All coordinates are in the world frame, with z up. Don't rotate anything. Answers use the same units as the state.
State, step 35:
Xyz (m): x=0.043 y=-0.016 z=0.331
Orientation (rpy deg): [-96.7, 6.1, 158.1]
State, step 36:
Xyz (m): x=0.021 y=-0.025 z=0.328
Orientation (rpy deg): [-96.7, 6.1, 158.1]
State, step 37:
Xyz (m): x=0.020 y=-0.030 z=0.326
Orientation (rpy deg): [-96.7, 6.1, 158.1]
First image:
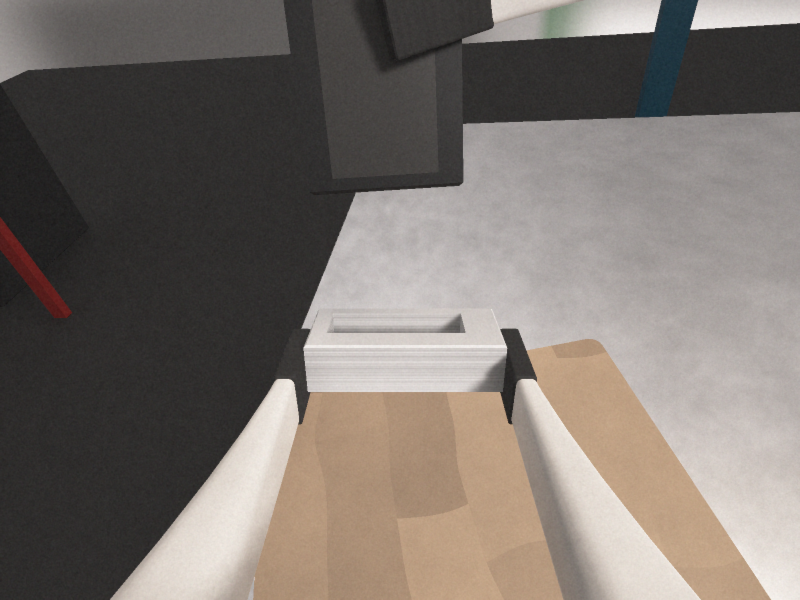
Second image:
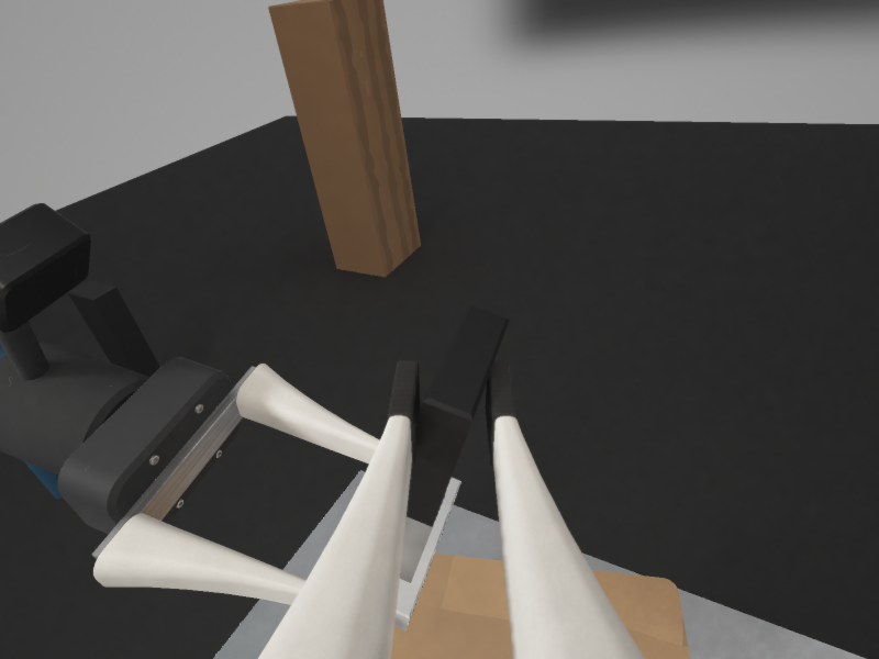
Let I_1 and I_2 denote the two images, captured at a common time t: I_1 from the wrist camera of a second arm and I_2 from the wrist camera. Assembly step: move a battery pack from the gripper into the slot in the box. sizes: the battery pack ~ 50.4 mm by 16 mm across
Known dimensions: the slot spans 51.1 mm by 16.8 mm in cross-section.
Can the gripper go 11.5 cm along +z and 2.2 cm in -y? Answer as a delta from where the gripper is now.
x=0.000 y=-0.022 z=0.115

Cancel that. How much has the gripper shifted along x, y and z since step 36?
x=-0.001 y=-0.005 z=-0.002

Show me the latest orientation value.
[-96.7, 6.1, 158.1]

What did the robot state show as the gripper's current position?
x=0.020 y=-0.030 z=0.326
